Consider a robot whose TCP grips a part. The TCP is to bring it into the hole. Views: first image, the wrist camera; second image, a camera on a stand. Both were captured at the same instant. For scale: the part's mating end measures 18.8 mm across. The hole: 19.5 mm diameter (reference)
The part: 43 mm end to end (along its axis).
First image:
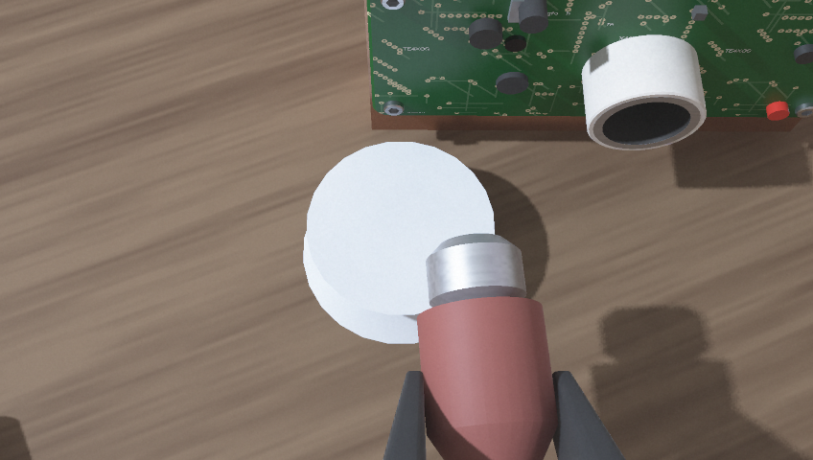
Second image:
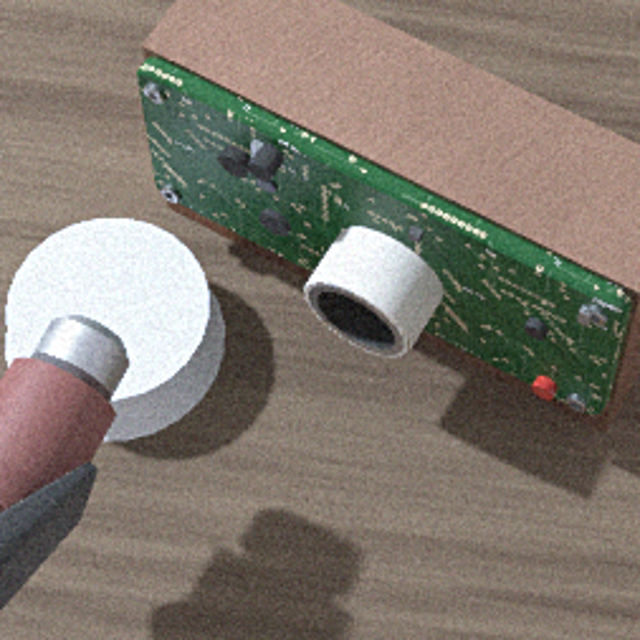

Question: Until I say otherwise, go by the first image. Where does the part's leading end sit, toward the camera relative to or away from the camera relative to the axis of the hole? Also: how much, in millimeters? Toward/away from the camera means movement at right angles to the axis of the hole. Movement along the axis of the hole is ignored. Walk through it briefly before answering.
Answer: The first image: leading end at [471, 244], hole at [645, 124]
The second image: leading end at [97, 332], hole at [355, 320]
Let g be the gap along the axis, d the offset away from the first image's camera, and s the offset to the right in the first image
s ≈ -38.1 mm
In the first image it looks 18.1 mm out along the axis: 0.88 g + 0.47 d + 0.05 s = 18.1
In the second image it looks -43.9 mm across the axis (right is positive): 0.45 d + 0.89 s = -43.9
Solving: g = 34.6 mm, d = -22.2 mm
Answer: Toward, 22.2 mm
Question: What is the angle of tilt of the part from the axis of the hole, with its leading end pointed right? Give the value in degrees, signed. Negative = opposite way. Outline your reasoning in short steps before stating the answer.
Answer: Leading end at [471, 244]
30 mm back along its center line: [488, 397]
If it were straight, that would be at [476, 397]
The difference has a component of 10.7 px right
At about 5.42 px/mm, that's 10.7 / 5.42 = 2.0 mm
Its tail end leans asin(2.0 / 30) = 4° that way, so its leading end points left
Answer: -4
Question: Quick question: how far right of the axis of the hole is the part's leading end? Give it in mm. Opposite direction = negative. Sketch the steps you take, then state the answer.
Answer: Leading end at [471, 244], hole at [645, 124]
Gap along the axis ≈ 34.7 mm
Pushed straight in, it lands at [466, 93]
Its miss has a component of 175.8 px left
Scale that way ≈ 4.61 px/mm
Offset = 175.8 / 4.61 = 38.1 mm
Answer: -38.1
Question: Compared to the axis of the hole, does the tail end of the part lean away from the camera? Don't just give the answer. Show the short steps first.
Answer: Leading end at [471, 244]
30 mm back along its center line: [488, 397]
If it were straight, that would be at [476, 397]
The difference has a component of 2.3 px away from the camera
At about 1.21 px/mm, that's 2.3 / 1.21 = 1.9 mm
Its tail end leans asin(1.9 / 30) = 4° that way, so its leading end points toward the camera
Answer: Yes
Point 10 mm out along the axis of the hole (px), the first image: [650, 163]
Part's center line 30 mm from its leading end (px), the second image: [25, 455]
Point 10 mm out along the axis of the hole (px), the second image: [332, 357]
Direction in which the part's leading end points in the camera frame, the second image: [0.43, -0.81, 0.39]
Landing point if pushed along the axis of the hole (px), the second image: [186, 205]
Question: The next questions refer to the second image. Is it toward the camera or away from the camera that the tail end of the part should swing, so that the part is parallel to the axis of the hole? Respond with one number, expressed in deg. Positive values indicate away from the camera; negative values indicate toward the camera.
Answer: -1
